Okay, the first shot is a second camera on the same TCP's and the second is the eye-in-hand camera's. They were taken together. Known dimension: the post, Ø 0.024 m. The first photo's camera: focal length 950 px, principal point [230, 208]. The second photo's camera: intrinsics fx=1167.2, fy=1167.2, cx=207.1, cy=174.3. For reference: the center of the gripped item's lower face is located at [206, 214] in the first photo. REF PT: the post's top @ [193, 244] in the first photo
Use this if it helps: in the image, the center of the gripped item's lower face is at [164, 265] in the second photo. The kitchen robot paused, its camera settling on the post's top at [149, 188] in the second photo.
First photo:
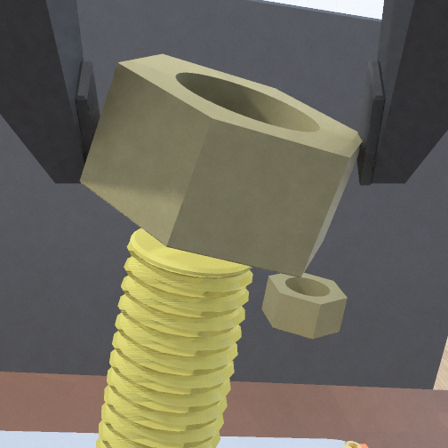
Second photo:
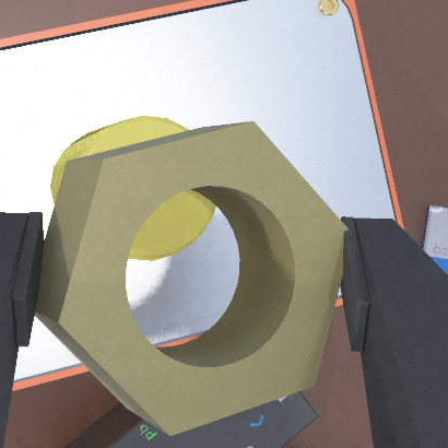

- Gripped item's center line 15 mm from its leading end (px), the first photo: [236, 132]
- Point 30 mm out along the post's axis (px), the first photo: [222, 84]
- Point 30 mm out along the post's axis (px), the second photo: [183, 190]
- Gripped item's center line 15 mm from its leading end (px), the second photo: [199, 273]
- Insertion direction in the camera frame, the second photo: [-0.20, 0.00, 0.98]
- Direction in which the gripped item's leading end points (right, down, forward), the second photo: [-0.36, 0.00, 0.93]
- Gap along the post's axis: 10 mm
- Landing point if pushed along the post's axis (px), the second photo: [154, 261]
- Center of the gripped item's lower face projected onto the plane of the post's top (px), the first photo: [196, 269]
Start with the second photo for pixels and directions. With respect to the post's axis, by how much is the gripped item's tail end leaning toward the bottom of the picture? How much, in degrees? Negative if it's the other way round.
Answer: 0
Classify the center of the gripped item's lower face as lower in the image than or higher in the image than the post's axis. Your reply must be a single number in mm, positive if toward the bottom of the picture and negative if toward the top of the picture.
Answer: +12
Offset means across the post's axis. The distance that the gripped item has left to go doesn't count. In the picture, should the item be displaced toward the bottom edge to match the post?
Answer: No
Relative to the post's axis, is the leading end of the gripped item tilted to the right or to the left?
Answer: Left
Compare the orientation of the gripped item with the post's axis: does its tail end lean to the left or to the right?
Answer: Right
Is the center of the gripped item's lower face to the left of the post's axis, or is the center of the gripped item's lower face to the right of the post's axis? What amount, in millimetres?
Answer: 1 mm right
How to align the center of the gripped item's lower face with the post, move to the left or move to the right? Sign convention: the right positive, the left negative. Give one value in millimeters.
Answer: -1
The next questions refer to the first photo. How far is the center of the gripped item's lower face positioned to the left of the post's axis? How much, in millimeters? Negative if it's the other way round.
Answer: -1
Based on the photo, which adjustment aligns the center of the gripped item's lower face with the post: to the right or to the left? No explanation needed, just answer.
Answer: Left
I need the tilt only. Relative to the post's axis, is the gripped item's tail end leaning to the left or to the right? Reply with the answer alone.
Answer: Right
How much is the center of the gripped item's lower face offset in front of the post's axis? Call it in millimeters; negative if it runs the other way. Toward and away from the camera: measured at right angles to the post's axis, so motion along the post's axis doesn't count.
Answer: +12
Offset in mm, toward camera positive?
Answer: 12 mm
